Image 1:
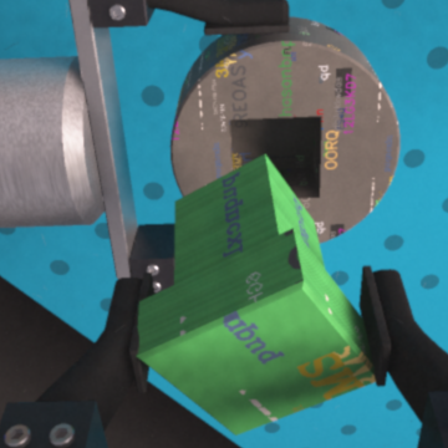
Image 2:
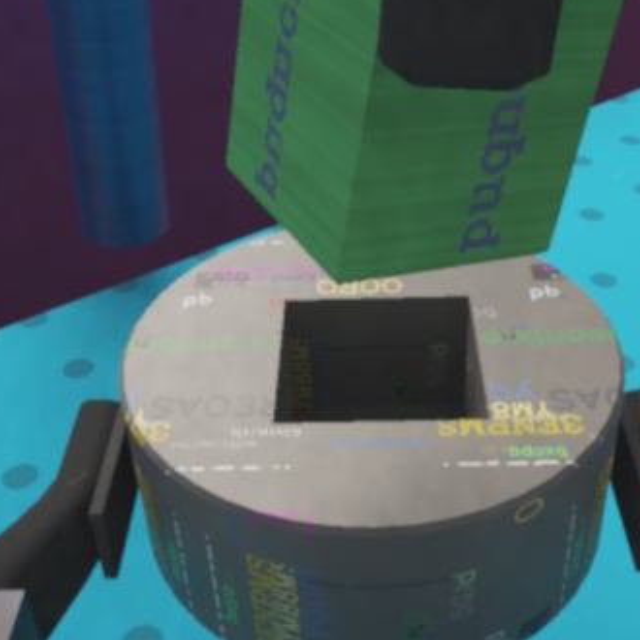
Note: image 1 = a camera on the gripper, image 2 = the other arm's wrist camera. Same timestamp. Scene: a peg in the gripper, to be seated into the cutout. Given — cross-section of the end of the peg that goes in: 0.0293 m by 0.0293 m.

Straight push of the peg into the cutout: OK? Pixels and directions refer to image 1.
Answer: No. Swing the peg's tail end 2.9° left and 10.7° closer to the camera, pivoting on its tip. Turn it 29.1° clockwise, as seen from its tail end. Move the peg 10 mm right. Then push it straight in.
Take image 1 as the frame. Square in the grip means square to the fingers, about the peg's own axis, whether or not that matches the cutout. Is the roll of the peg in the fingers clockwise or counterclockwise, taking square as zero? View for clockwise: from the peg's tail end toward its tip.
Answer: Counterclockwise
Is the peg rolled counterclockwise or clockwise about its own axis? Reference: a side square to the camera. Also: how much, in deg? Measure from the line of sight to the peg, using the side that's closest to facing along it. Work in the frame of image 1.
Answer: Counterclockwise, 25.5°
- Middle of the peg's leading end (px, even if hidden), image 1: x=245, y=209
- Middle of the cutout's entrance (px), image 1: x=275, y=160
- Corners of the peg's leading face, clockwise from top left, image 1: x=178, y=199, x=263, y=155, x=309, y=218, x=230, y=256
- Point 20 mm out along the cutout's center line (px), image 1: x=279, y=189
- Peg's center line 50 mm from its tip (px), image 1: x=262, y=350
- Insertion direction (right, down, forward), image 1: [0.00, -0.51, 0.86]
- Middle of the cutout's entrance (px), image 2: x=378, y=354
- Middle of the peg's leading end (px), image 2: x=381, y=212
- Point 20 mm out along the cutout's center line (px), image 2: x=376, y=240
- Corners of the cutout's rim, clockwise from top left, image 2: x=284, y=299, x=469, y=295, x=490, y=419, x=272, y=423
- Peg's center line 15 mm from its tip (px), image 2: x=403, y=97
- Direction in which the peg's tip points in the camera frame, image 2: [-0.15, 0.85, 0.51]
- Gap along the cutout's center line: 30 mm
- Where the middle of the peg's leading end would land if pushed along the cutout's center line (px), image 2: x=384, y=399
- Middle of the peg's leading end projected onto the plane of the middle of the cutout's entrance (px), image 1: x=244, y=162
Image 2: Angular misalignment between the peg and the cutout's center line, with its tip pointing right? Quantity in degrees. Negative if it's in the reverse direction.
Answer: -10.5
